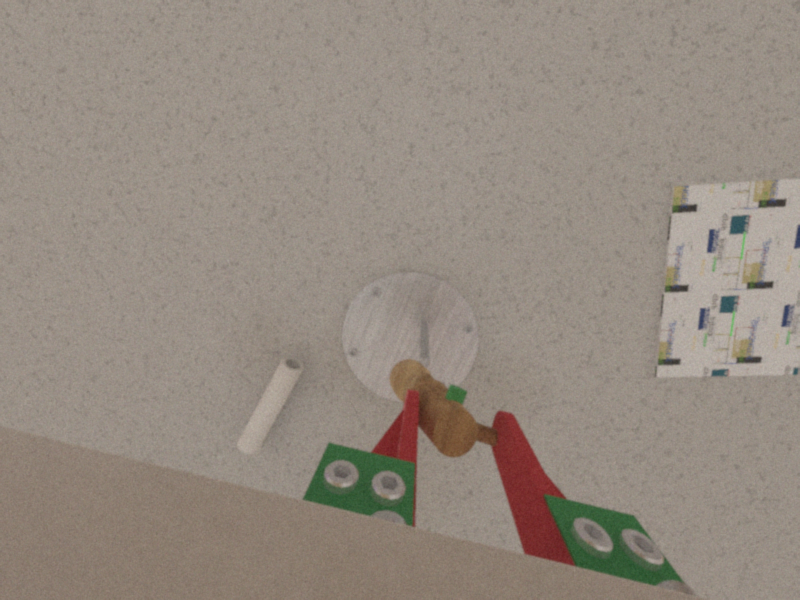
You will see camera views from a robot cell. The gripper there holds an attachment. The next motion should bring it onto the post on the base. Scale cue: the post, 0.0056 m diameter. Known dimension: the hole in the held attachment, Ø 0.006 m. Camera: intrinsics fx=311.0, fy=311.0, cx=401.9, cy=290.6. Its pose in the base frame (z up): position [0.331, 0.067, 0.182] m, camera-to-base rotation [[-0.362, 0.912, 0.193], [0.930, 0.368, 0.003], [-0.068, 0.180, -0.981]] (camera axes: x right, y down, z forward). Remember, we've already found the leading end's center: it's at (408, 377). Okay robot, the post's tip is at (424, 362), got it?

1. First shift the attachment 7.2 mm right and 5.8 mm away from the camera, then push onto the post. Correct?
Not yet. Tilt the attachment's tail end 16° left and 11° away from the camera, pivoting on its leading end. Then make that move, and push it straight on.
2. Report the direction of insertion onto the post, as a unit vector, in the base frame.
[0.00, 0.00, -1.00]
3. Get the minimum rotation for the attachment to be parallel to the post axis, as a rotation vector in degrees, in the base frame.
[11, 16, 0]
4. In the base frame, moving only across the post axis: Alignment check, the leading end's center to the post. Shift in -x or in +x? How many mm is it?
3.1 mm +x
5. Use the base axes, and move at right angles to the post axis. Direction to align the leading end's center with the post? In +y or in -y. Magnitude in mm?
8.6 mm +y
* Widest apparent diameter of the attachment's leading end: 38 px
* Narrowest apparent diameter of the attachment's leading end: 36 px
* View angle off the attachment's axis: 20°
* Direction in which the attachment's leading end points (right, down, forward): [-0.21, 0.00, 0.98]
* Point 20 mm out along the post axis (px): (424, 380)
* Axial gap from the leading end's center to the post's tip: 30.0 mm
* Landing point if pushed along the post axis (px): (411, 350)
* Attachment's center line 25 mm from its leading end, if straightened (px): (404, 411)
